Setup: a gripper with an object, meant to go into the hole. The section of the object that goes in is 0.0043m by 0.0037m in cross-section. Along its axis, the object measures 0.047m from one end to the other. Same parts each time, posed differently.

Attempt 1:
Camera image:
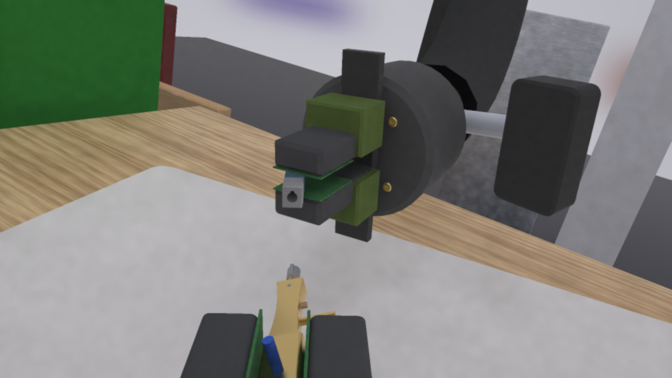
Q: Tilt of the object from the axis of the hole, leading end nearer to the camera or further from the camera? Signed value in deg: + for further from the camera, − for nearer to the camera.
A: 0
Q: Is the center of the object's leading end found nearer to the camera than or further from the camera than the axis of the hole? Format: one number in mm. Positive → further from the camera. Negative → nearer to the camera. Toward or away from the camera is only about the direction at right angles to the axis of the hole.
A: -3
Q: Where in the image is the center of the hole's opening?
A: (292, 197)
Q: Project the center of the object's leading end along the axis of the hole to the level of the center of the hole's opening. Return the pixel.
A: (302, 192)

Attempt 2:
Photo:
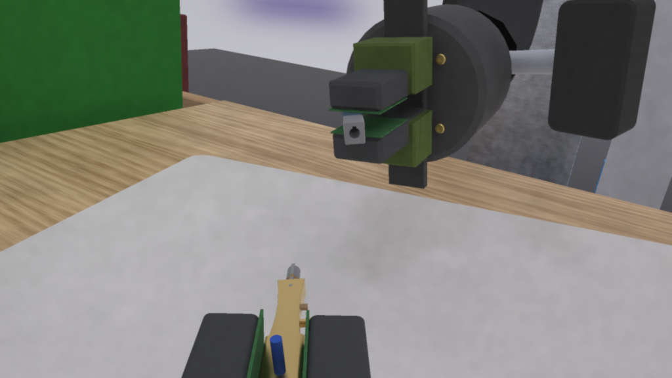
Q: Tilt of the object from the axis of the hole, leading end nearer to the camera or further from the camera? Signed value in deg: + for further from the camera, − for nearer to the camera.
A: 0
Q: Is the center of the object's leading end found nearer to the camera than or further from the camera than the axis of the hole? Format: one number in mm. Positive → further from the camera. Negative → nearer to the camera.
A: 22
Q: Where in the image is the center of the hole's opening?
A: (354, 133)
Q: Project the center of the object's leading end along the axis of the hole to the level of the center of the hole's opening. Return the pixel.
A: (303, 185)

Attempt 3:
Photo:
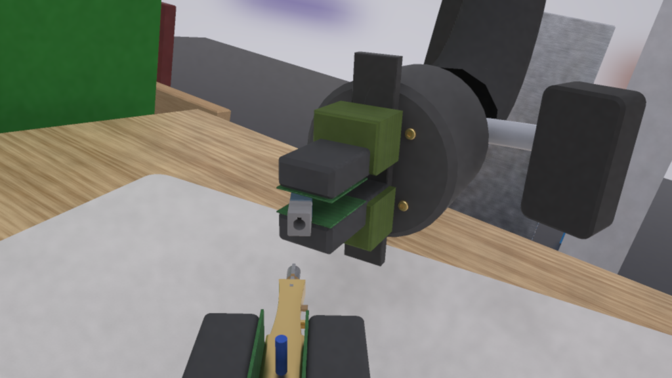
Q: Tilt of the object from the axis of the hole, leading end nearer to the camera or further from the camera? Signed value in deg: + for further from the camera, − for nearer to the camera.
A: 0
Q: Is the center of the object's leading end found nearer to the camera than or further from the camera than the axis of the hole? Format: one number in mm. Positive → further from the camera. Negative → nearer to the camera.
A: 0
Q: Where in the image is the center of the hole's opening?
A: (299, 224)
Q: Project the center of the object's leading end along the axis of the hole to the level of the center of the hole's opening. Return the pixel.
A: (299, 224)

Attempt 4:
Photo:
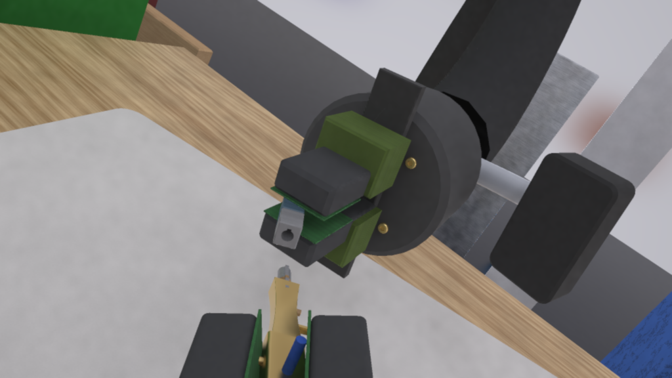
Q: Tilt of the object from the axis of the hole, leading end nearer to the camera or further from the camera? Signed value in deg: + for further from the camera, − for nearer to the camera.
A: 5
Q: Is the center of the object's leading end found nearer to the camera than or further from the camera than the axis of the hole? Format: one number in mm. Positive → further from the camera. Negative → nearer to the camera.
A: -3
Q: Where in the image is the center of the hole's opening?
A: (287, 235)
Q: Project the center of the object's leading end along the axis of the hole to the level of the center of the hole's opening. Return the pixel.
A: (291, 228)

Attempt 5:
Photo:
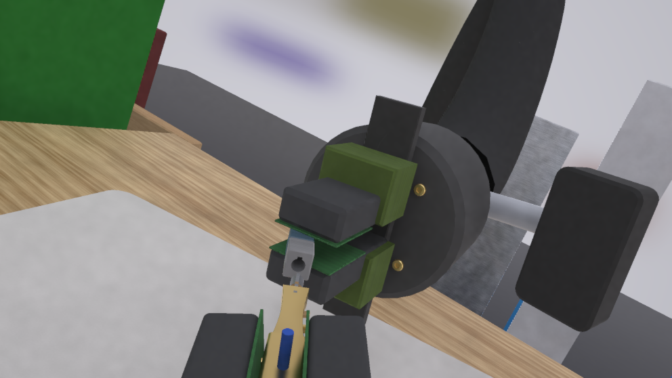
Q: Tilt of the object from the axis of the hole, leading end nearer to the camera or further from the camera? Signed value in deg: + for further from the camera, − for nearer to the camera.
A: -1
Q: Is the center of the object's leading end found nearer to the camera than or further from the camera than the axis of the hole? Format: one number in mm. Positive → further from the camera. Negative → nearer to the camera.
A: 2
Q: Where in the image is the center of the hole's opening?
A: (298, 265)
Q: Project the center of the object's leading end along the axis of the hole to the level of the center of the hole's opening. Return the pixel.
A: (298, 270)

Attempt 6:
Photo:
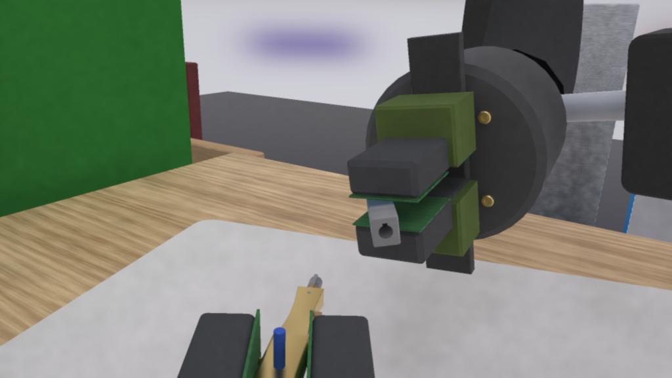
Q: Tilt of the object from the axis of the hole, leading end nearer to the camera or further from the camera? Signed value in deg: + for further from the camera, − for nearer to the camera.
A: 3
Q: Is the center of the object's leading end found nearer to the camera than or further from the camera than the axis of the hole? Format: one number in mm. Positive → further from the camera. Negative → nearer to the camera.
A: 11
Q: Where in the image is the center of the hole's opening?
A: (385, 232)
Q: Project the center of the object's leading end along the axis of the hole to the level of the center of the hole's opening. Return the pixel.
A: (316, 272)

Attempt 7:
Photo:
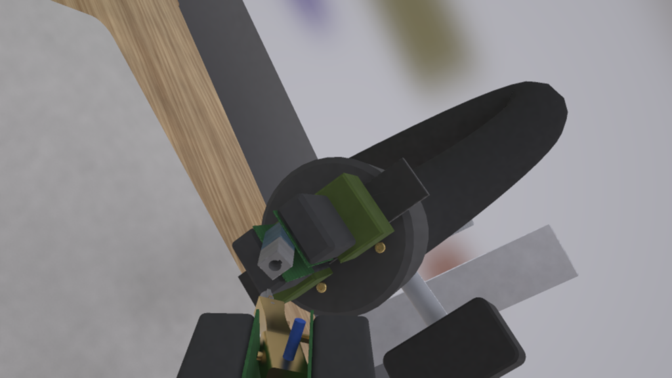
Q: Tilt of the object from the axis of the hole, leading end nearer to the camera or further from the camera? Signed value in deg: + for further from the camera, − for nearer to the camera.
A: 16
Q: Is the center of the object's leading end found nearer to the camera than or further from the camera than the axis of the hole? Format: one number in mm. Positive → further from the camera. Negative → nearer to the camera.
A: -3
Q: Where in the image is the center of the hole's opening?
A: (274, 265)
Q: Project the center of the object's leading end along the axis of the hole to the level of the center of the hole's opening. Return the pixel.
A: (273, 257)
